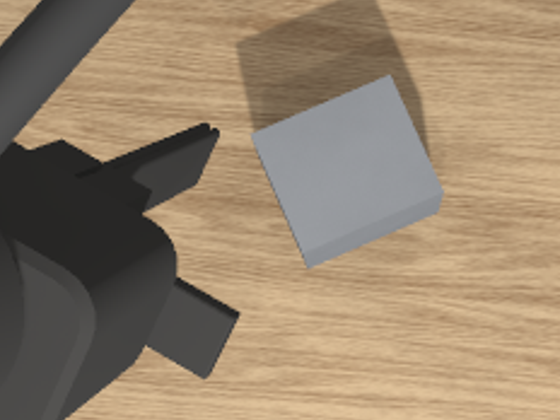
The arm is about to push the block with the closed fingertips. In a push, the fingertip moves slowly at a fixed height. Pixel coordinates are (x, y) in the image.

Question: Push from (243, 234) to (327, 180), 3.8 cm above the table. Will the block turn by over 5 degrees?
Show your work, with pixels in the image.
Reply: In the image, it goes mostly right.
The center of mass is at (347, 174). Projected to the push's height, it's at (347, 167).
The push's line passes through the center of mass.
Pushing right, through the center of mass, slides it with almost no turn.
Answer: No
